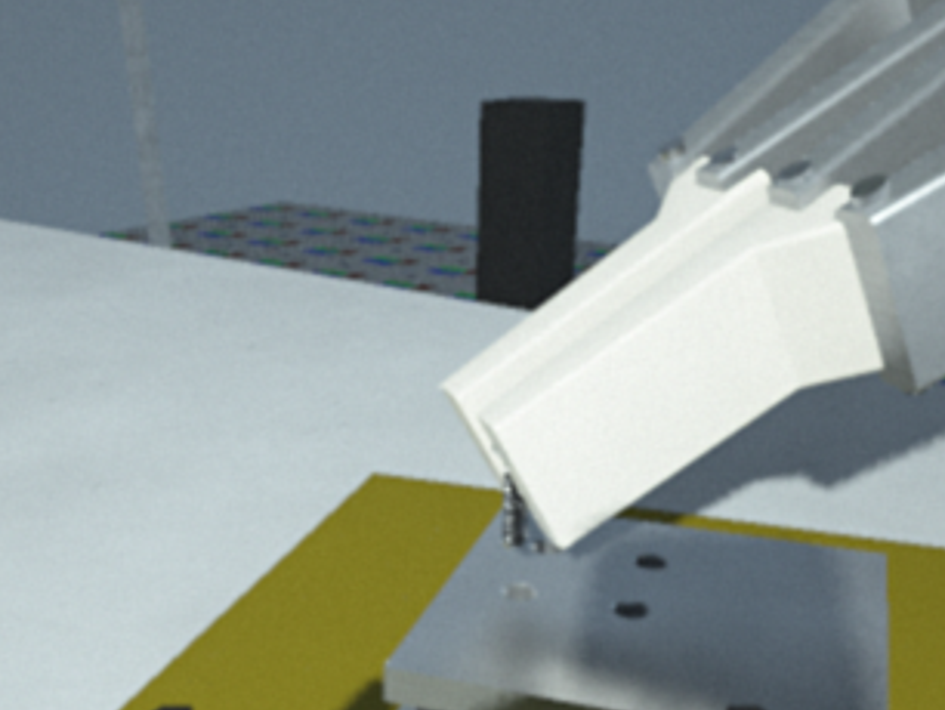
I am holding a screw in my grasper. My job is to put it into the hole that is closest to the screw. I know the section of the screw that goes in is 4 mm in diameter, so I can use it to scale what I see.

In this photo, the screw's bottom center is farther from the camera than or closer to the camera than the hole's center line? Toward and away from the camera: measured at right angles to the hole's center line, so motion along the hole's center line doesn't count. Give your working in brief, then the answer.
Bottom at (514, 544), hole at (519, 591)
Gap along the axis ≈ 7.4 mm
Pushed straight in, it lands at (512, 586)
Its miss has a component of 5.0 px farther from the camera
Scale that way ≈ 2.87 px/mm
Offset = 5.0 / 2.87 = 1.7 mm
=> farther
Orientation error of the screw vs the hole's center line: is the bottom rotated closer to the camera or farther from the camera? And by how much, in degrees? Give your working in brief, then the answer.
If it were straight, the screw would be seen about 65° from end-on
It's seen about 67° from end-on
Its top leans 67 - 65 = 2° farther from the camera, so its bottom points closer to the camera
=> 2° closer
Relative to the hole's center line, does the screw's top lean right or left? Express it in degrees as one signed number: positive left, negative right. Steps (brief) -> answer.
Bottom at (514, 544)
10 mm back along its center line: (516, 482)
If it were straight, that would be at (517, 483)
The difference has a component of 1.3 px left
At about 6.6 px/mm, that's 1.3 / 6.6 = 0.2 mm
Its top leans asin(0.2 / 10) = 1° that way, so its bottom points right
=> 1
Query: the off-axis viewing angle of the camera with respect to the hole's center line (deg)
63
